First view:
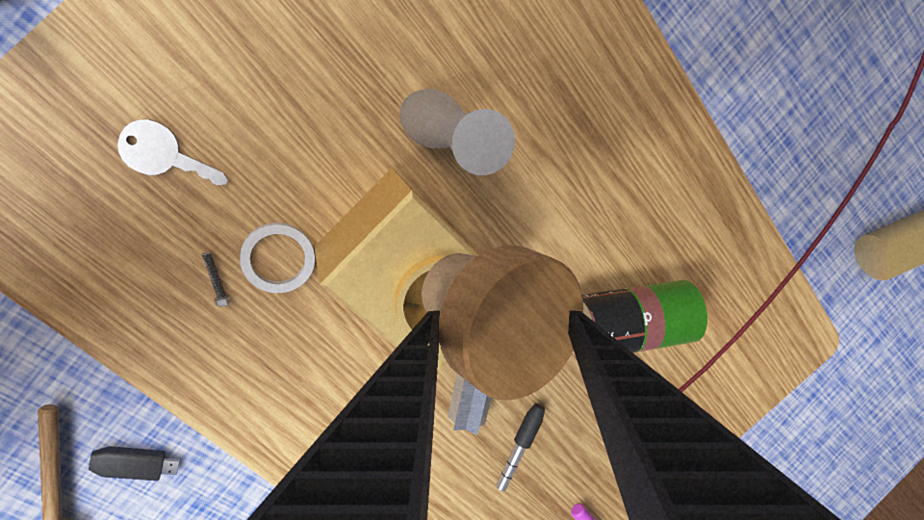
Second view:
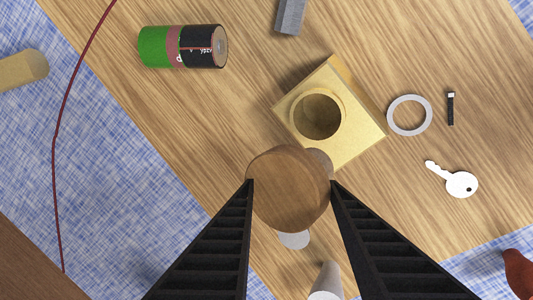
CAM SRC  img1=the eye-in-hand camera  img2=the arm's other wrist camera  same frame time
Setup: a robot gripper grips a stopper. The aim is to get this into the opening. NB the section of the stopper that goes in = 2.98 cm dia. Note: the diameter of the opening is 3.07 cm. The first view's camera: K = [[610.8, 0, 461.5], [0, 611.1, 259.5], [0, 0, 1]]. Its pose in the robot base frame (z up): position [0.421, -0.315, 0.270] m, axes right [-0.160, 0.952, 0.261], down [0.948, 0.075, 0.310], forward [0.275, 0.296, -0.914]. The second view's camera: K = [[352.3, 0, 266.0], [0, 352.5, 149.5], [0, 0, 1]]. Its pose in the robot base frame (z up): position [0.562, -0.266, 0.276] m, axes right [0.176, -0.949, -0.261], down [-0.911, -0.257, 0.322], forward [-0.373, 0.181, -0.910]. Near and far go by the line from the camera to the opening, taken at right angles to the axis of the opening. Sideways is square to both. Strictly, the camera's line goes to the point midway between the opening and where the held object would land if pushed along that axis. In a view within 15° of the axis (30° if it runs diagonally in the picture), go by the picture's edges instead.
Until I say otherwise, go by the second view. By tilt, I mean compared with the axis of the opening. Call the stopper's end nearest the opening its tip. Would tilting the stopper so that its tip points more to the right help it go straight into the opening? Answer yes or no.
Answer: no

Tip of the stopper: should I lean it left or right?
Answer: Left.

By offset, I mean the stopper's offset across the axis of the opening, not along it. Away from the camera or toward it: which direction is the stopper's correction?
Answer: Toward the camera.

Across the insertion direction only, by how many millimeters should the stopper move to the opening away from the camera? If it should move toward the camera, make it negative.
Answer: -18 mm

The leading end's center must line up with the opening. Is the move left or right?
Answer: left

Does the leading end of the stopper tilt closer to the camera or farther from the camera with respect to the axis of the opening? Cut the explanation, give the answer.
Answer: closer

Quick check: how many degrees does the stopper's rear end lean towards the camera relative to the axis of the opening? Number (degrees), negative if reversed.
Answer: -6
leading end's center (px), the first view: [453, 288]
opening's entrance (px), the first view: [442, 304]
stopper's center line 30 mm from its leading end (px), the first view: [508, 319]
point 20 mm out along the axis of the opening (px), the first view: [455, 325]
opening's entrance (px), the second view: [316, 117]
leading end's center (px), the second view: [314, 167]
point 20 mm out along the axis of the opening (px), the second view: [312, 125]
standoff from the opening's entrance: 34 mm
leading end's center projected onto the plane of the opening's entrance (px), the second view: [321, 147]
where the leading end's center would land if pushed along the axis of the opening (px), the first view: [430, 256]

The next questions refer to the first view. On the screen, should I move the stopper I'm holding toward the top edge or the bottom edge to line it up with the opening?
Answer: bottom

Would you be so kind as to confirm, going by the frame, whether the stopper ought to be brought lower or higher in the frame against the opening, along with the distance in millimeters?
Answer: Lower, 20 mm
